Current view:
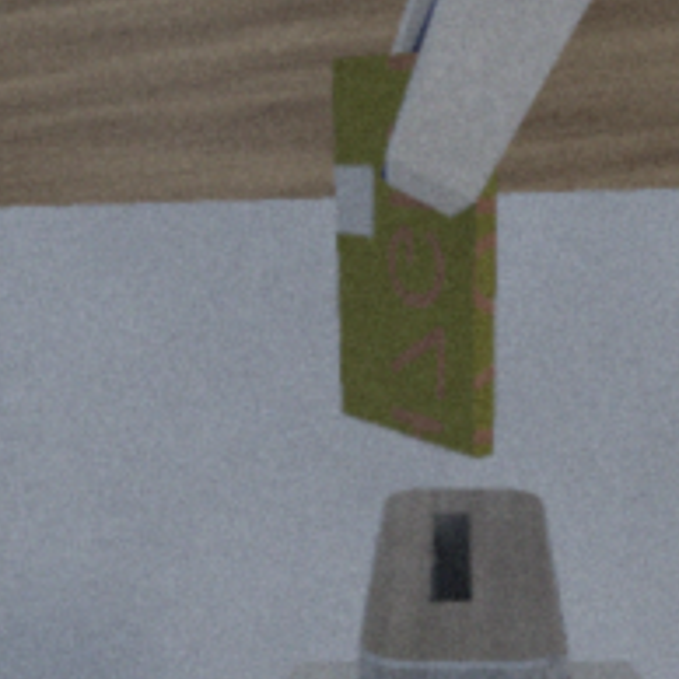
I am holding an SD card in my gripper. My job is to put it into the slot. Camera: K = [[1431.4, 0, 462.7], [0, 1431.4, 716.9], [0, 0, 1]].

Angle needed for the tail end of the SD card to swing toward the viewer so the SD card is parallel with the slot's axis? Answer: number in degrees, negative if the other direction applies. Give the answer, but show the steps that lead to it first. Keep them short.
If it were straight, the SD card would be seen about 75° from end-on
It's seen about 79° from end-on
Its tail end leans 79 - 75 = 4° away from the viewer, so its leading end points toward the viewer
So: 4
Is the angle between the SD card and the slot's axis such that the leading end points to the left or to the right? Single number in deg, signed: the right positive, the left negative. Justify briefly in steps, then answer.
Leading end at (412, 434)
30 mm back along its center line: (409, 79)
If it were straight, that would be at (406, 79)
The difference has a component of 2.6 px to the right
At about 11.92 px/mm, that's 2.6 / 11.92 = 0.2 mm
Its tail end leans asin(0.2 / 30) = 0° that way
So: 0
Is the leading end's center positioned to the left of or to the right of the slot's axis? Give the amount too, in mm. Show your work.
Leading end at (412, 434), slot at (451, 553)
Gap along the axis ≈ 11.9 mm
Pushed straight in, it lands at (414, 556)
Its miss has a component of 37.4 px to the left
Scale that way ≈ 10.38 px/mm
Offset = 37.4 / 10.38 = 3.6 mm
So: 3.6 mm left
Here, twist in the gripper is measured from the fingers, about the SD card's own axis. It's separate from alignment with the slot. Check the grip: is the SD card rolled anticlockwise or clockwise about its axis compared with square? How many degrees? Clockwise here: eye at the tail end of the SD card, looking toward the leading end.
25° anticlockwise
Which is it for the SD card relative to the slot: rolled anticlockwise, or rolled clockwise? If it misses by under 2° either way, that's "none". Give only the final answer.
Anticlockwise
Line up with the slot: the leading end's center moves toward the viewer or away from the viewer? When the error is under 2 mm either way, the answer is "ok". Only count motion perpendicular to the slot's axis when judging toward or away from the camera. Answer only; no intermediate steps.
ok
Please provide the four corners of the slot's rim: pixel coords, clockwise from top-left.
(434, 512), (470, 512), (472, 602), (429, 602)
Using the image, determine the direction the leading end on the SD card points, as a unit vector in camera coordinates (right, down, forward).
[-0.01, 0.92, 0.38]
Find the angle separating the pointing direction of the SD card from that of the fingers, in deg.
26
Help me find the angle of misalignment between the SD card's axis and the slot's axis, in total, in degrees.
4
